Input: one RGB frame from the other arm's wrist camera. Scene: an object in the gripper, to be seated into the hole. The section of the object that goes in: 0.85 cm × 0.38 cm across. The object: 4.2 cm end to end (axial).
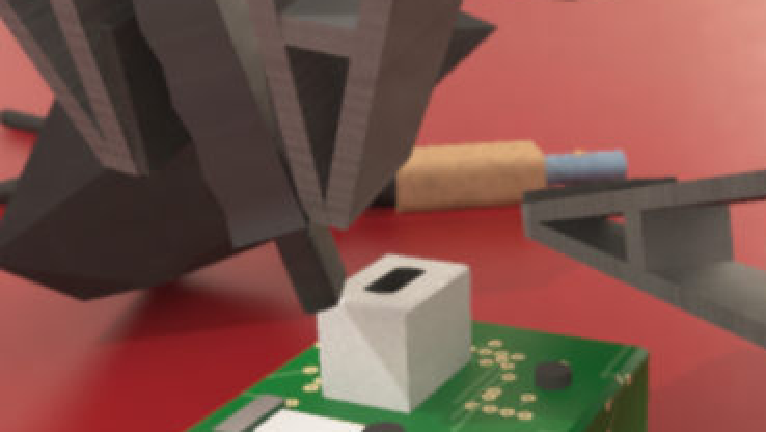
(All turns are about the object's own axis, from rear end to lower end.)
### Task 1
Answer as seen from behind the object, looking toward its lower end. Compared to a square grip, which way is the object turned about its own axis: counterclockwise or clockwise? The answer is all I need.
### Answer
counterclockwise
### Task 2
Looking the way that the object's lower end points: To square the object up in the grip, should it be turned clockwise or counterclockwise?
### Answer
clockwise
